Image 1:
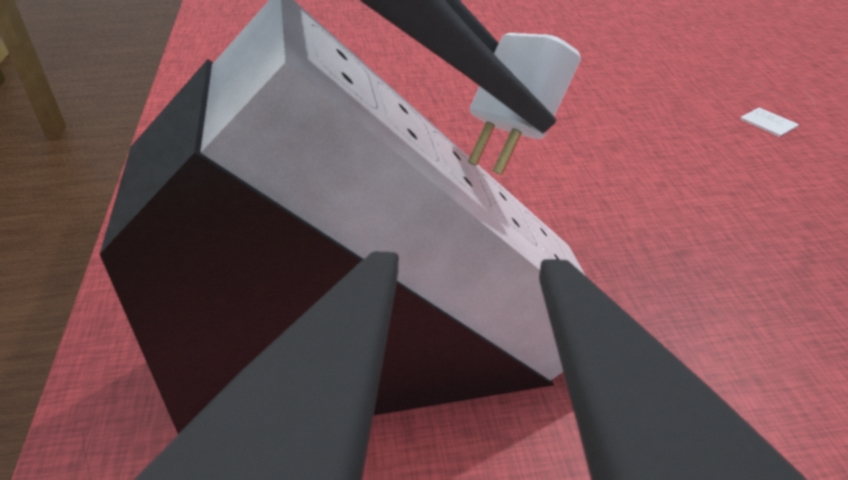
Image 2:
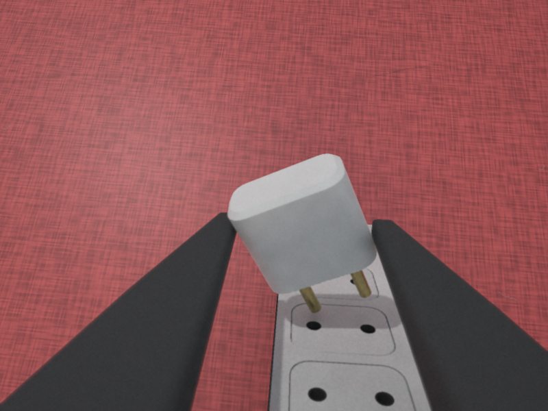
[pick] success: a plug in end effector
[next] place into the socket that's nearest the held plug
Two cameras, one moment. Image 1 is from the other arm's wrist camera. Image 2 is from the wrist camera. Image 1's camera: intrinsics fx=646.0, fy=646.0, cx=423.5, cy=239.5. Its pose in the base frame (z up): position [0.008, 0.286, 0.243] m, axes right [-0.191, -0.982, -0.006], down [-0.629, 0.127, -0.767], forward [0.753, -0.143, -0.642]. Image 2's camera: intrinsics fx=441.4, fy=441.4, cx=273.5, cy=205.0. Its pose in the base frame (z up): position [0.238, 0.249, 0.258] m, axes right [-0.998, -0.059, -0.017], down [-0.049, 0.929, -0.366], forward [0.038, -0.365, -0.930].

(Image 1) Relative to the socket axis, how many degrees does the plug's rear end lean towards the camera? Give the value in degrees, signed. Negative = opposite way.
-14

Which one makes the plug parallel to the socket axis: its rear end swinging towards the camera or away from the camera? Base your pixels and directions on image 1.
Towards

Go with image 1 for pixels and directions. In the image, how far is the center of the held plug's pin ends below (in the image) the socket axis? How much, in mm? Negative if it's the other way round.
6.0

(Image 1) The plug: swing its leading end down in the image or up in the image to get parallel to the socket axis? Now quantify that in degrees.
Up, 25°

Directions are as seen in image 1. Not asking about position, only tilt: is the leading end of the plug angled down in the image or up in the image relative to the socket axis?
Down

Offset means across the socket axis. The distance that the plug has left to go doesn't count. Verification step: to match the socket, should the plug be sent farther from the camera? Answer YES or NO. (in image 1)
NO

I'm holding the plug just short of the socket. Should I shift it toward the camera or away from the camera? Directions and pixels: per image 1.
I should shift it toward the camera.
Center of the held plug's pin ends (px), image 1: (484, 168)
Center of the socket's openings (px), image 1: (462, 168)
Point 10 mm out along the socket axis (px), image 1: (480, 151)
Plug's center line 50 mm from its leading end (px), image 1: (537, 53)
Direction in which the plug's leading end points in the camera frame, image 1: [-0.42, 0.90, 0.09]
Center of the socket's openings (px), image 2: (340, 327)
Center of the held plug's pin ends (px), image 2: (340, 301)
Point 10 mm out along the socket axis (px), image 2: (343, 302)
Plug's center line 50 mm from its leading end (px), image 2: (287, 193)
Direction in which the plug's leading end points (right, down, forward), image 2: [0.40, 0.77, 0.50]
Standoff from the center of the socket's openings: 5.8 mm
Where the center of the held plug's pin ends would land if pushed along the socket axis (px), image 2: (339, 315)
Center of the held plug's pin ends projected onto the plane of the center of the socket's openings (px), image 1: (473, 178)

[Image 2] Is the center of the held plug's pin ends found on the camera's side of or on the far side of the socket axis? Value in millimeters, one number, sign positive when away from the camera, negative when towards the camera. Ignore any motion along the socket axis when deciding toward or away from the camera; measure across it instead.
7.1
